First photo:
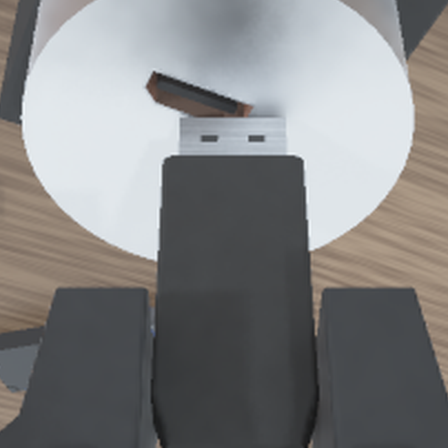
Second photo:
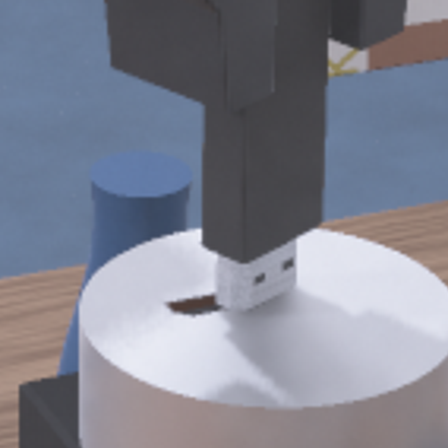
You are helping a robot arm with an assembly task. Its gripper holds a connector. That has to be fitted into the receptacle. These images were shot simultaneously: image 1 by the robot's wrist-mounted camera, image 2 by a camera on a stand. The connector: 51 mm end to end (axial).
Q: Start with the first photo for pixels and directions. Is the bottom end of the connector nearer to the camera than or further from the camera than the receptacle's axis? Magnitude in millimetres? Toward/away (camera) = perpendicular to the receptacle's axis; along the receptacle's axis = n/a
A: Further, 3.7 mm
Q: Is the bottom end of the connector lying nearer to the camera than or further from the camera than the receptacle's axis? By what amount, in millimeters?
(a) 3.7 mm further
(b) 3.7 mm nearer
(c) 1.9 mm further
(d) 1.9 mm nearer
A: a
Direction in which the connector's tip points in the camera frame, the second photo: [0.05, 0.91, 0.41]
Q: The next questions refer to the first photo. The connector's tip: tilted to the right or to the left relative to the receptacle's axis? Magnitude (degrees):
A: 0°
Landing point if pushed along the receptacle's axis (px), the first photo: (232, 124)
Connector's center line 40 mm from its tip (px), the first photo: (234, 374)
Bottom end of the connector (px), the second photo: (260, 293)
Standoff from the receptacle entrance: 1.1 mm
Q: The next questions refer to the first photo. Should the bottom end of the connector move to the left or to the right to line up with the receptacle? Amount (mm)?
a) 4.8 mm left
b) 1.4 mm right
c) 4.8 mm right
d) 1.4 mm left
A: a
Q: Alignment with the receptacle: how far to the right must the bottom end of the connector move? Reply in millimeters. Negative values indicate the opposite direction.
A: -4.8
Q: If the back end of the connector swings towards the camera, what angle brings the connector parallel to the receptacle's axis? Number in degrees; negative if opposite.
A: 0
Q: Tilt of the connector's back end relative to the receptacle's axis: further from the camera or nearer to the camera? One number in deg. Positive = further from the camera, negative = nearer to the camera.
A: 0
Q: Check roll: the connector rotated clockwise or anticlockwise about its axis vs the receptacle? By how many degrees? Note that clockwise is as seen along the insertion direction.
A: Anticlockwise, 24°
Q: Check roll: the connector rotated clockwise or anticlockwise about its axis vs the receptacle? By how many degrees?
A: Anticlockwise, 24°
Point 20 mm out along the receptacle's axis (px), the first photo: (194, 212)
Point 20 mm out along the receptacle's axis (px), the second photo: (220, 176)
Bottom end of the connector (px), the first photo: (232, 129)
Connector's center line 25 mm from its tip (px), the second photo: (264, 134)
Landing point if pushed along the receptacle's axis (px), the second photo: (260, 299)
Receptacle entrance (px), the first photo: (197, 101)
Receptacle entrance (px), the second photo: (218, 302)
